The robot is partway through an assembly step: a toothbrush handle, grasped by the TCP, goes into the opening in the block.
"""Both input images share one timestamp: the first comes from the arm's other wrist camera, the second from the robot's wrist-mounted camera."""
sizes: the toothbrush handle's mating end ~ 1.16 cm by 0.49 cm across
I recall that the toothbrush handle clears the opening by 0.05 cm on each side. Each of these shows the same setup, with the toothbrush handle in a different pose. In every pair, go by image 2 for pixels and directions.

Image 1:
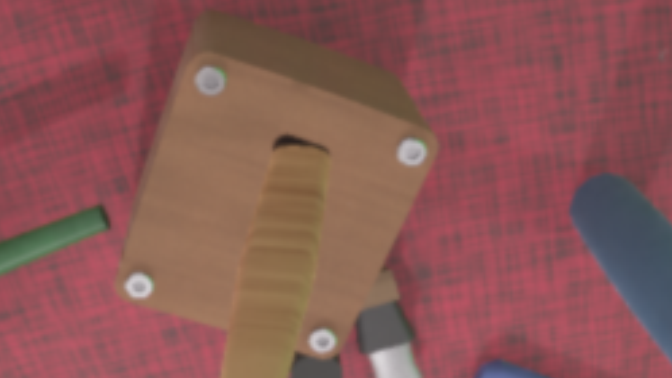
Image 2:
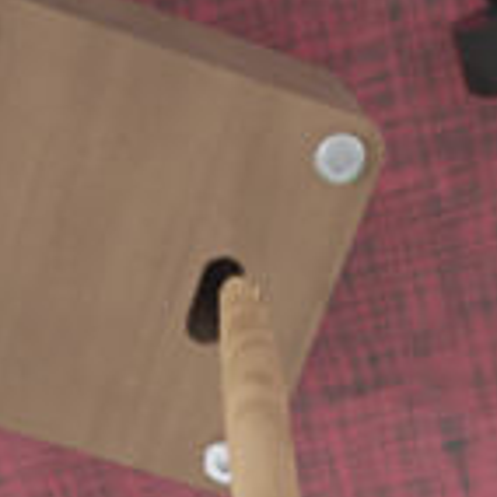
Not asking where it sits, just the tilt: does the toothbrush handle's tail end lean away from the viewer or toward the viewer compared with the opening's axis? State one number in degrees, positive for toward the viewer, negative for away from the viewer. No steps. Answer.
8
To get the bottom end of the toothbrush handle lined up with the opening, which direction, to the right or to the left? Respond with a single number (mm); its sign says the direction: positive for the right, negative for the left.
-3.1
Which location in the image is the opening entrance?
(215, 301)
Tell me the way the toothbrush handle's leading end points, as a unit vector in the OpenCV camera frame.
[0.00, -0.30, 0.95]

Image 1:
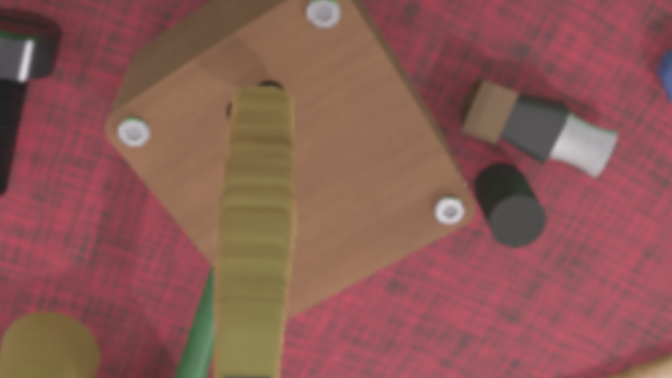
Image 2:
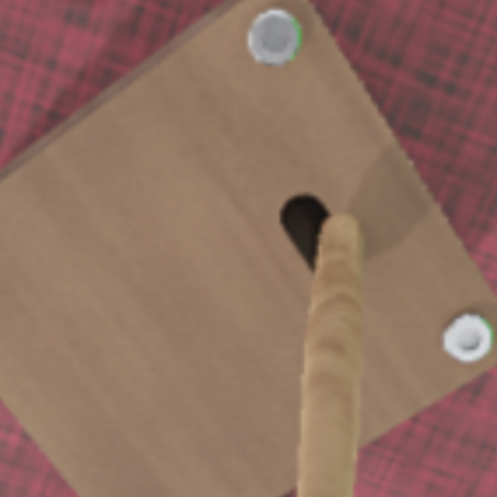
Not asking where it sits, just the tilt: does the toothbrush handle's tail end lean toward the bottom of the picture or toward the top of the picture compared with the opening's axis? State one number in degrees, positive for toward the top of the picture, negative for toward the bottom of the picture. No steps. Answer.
2
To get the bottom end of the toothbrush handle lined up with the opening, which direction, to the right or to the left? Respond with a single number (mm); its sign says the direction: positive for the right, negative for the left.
-2.7
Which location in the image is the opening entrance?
(318, 239)
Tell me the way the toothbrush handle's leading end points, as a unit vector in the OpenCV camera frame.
[0.12, -0.38, 0.92]

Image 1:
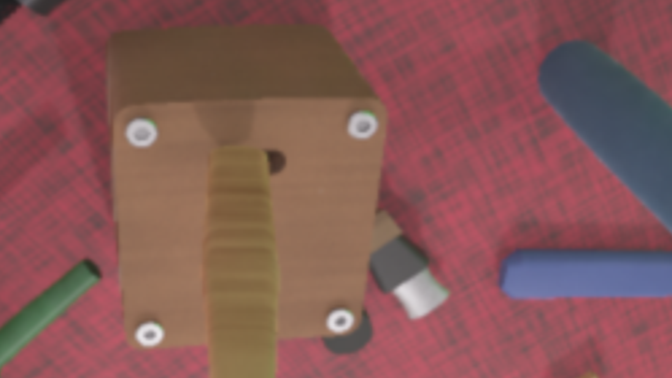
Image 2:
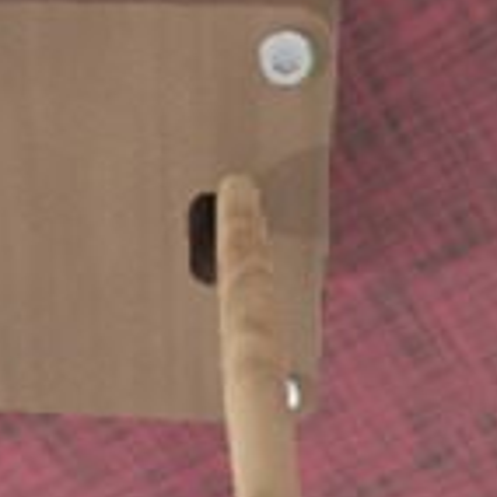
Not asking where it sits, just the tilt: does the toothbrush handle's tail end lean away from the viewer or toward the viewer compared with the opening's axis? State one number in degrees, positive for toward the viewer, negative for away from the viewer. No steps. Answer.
10
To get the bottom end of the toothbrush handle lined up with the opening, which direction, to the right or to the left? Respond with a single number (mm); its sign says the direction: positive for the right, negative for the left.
-2.3
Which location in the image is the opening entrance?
(211, 240)
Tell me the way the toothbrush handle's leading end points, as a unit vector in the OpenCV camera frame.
[0.00, -0.43, 0.90]

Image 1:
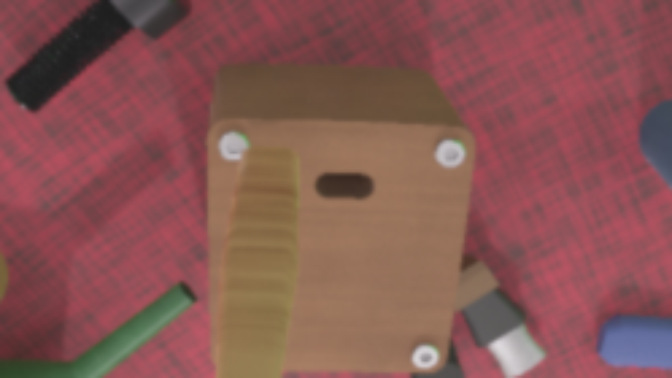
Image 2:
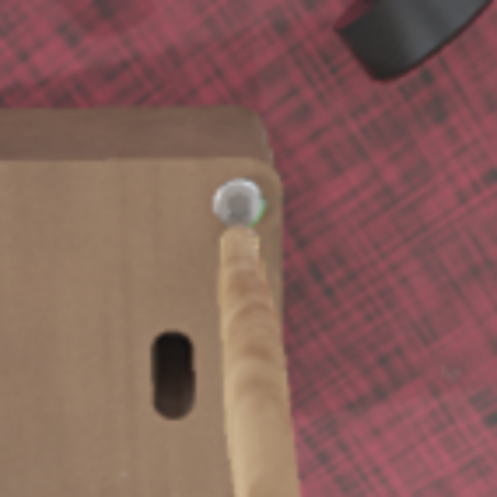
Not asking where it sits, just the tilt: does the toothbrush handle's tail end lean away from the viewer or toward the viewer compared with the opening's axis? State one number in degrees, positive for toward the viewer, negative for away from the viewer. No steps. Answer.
3
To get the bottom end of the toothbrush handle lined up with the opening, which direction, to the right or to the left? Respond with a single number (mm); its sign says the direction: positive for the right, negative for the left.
-8.6
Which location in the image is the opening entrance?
(173, 375)
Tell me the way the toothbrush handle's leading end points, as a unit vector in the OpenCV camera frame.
[0.00, -0.36, 0.93]
